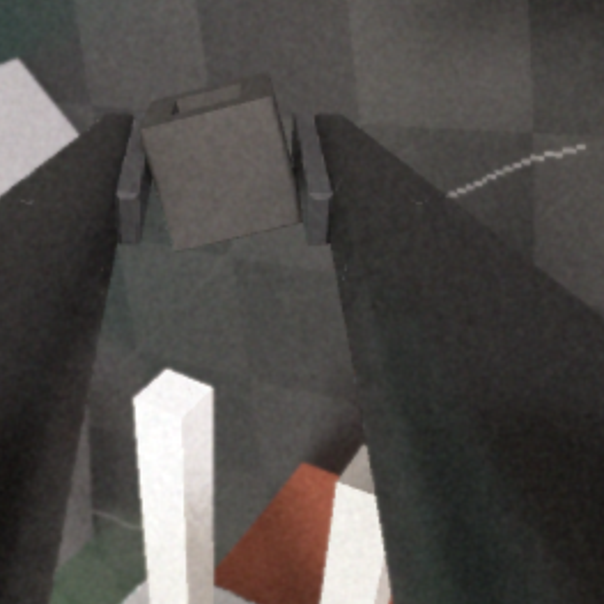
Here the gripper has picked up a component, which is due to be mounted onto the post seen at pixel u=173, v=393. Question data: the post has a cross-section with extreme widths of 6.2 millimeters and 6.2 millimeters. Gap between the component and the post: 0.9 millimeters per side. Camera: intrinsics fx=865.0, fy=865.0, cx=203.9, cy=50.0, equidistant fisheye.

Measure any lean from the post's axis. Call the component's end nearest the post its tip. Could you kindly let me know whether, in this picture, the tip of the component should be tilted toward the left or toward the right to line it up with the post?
The tip should be tilted toward the left.
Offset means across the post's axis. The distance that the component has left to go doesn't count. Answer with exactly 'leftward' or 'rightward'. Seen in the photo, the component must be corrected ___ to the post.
leftward
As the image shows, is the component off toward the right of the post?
Yes
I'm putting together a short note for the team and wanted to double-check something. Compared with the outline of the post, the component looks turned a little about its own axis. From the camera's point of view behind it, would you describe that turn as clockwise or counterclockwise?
Counterclockwise
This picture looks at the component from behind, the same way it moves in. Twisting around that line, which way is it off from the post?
Counterclockwise.
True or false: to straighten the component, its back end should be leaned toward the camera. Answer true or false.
true
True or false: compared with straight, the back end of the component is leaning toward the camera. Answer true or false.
false
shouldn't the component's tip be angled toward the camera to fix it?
no
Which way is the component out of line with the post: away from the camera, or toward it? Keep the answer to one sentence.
It is out of line away from the camera.
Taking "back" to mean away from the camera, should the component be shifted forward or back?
forward
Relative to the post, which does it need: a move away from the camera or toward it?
toward
